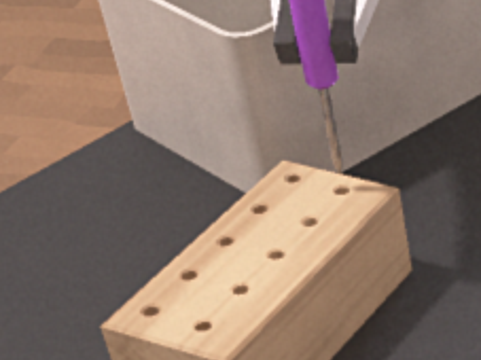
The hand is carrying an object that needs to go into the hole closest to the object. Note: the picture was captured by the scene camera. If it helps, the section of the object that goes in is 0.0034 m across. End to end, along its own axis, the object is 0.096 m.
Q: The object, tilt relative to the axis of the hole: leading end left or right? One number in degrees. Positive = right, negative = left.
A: 0
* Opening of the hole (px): (342, 189)
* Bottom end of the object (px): (340, 174)
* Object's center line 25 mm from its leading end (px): (328, 111)
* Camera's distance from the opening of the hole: 57.4 cm
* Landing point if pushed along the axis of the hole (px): (342, 188)
